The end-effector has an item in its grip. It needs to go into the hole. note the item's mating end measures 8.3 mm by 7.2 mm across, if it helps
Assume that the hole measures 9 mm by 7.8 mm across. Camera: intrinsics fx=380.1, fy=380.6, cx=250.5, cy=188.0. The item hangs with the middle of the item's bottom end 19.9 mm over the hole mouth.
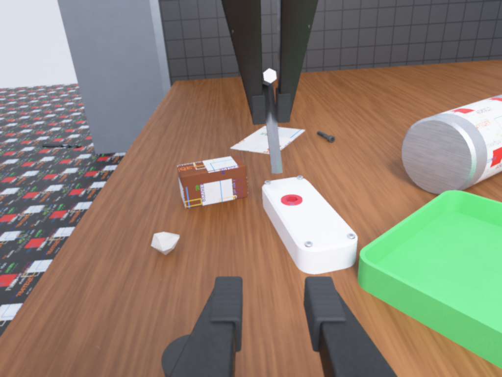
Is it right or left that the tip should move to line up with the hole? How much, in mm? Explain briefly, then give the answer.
Tip at (277, 172), hole at (291, 199)
Gap along the axis ≈ 19.9 mm
Pushed straight in, it lands at (277, 199)
Its miss has a component of 13.8 px left
Scale that way ≈ 1.44 px/mm
Offset = 13.8 / 1.44 = 9.6 mm
So: Right, 9.6 mm

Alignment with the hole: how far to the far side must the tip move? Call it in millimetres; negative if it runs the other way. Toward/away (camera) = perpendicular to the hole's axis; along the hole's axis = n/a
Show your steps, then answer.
Tip at (277, 172), hole at (291, 199)
Gap along the axis ≈ 19.9 mm
Pushed straight in, it lands at (277, 199)
Its miss has a component of 0.3 px to the far side
Scale that way ≈ 0.67 px/mm
Offset = 0.3 / 0.67 = 0.4 mm
So: -0.4

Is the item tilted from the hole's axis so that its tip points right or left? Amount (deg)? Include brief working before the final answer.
Tip at (277, 172)
50 mm back along its center line: (268, 97)
If it were straight, that would be at (275, 98)
The difference has a component of 7.0 px left
At about 1.58 px/mm, that's 7.0 / 1.58 = 4.4 mm
Its top leans asin(4.4 / 50) = 5° that way, so its tip points right
So: Right, 5°

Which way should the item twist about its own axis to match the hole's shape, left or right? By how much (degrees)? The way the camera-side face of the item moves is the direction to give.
Unclear from this view: probably between 3° left and 36° right. I'd look again from closer, or from another side.

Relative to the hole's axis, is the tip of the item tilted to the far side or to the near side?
Near side

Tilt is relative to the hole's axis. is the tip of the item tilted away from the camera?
no

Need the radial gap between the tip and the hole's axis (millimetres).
9.6 mm
